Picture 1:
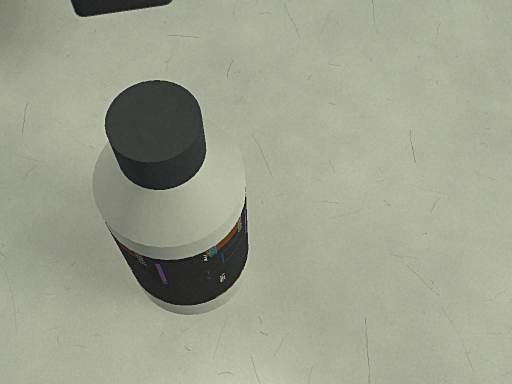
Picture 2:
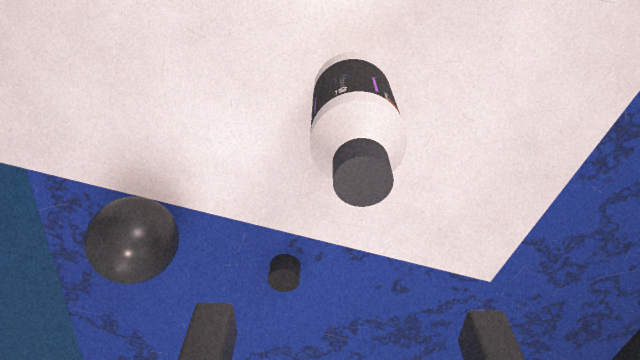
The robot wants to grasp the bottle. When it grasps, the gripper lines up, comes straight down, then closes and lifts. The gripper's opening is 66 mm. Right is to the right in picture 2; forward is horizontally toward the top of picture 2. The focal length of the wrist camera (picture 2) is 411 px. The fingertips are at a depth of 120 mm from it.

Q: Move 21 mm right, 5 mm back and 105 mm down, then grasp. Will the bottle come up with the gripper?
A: Yes
